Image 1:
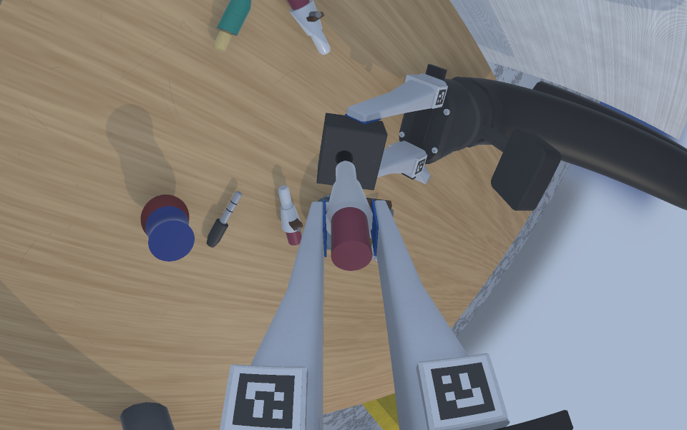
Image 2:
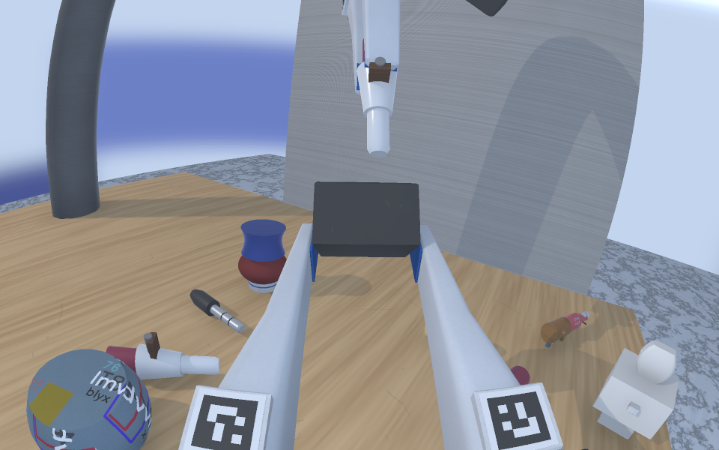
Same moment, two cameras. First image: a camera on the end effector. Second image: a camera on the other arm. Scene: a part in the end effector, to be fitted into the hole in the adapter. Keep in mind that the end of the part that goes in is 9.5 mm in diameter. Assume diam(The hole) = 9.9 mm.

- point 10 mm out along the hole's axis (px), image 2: (365, 175)
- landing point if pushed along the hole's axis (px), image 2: (378, 199)
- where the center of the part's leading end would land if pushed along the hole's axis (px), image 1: (344, 149)
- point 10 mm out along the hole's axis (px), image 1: (344, 167)
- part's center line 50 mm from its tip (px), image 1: (350, 232)
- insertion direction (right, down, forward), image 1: [-0.03, -0.60, 0.80]
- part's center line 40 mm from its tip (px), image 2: (377, 77)
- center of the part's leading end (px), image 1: (345, 167)
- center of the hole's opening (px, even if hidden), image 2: (365, 198)
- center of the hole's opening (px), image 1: (344, 158)
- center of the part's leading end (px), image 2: (378, 154)
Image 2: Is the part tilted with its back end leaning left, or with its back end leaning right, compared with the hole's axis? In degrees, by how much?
0 deg
